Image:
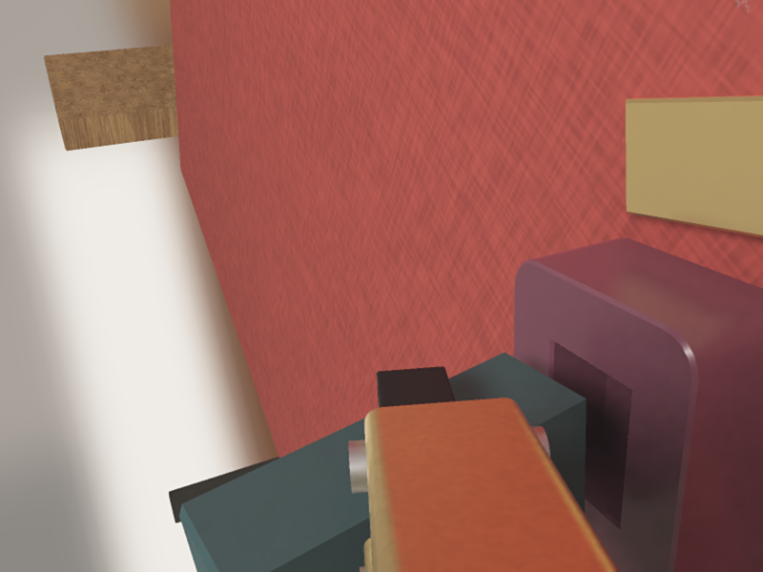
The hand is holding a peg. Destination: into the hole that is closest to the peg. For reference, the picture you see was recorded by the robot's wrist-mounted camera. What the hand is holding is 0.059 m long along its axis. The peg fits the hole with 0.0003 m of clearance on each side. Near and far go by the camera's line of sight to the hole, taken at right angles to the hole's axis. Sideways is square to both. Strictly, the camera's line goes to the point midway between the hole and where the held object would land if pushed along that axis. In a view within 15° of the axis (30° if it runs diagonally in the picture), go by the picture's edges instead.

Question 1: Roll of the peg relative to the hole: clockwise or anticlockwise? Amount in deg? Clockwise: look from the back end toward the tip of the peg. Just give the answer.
Clockwise, 1°
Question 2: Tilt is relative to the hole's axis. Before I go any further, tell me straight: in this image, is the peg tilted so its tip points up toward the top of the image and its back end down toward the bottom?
Yes
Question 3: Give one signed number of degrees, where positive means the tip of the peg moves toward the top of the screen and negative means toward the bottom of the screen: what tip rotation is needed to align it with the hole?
-8
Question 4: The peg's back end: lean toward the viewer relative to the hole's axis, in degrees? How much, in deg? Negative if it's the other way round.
3
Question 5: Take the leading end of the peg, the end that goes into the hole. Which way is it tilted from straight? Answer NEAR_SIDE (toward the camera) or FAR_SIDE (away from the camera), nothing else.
FAR_SIDE
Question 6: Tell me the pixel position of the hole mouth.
(584, 431)
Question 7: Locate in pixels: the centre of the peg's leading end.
(547, 434)
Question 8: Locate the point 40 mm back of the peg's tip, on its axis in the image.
(344, 548)
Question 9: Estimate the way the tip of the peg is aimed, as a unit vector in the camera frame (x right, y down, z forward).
[0.84, -0.32, 0.44]
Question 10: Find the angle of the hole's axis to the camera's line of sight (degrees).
57°
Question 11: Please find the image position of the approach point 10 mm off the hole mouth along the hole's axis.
(536, 448)
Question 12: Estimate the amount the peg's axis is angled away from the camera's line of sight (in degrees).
57°
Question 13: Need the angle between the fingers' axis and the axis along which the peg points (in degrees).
61°
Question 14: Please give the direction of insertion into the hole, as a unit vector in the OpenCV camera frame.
[0.91, -0.21, 0.36]
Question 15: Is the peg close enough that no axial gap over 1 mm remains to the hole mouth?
No
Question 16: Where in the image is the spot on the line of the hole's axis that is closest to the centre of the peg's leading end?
(552, 442)
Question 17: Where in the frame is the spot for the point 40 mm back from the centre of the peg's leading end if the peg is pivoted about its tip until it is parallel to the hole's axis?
(328, 512)
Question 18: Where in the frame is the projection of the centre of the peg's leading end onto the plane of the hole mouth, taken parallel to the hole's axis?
(579, 423)
